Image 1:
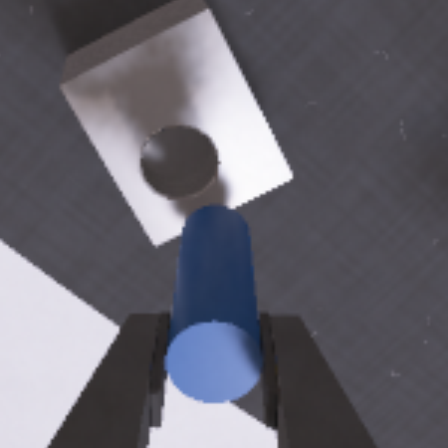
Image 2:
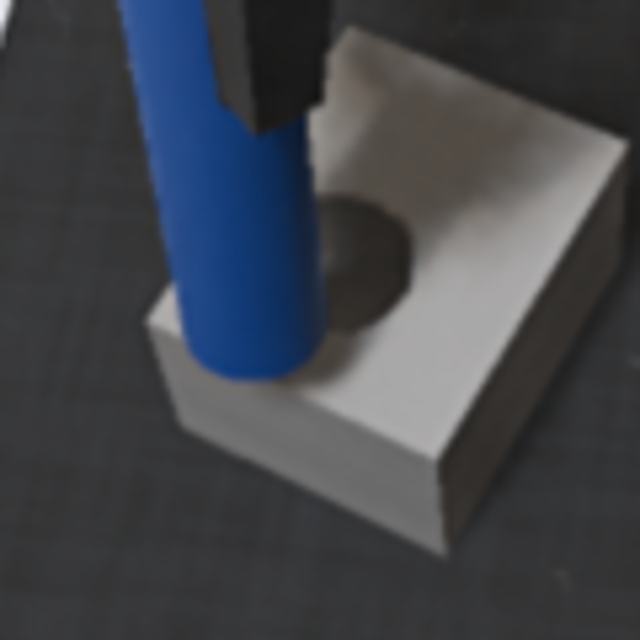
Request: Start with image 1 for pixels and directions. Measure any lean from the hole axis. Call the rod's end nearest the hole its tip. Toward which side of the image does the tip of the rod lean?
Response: Right
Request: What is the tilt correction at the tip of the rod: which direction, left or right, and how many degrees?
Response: Left, 5.5°
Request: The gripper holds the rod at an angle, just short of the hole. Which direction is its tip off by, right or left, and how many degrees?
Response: Right, 5.5 degrees
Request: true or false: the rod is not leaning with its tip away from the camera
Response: false
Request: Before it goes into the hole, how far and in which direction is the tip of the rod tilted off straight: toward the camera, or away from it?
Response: 7.3° away from the camera
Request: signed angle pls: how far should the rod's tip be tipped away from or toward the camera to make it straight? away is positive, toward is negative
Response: -7.3°
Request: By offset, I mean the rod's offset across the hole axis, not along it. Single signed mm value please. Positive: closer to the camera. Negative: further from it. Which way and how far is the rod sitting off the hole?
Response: -17.9
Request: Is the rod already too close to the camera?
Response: No
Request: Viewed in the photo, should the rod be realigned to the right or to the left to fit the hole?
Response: Left
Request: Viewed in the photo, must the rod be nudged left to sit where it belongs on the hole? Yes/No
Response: Yes
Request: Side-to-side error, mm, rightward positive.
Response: 5.2 mm
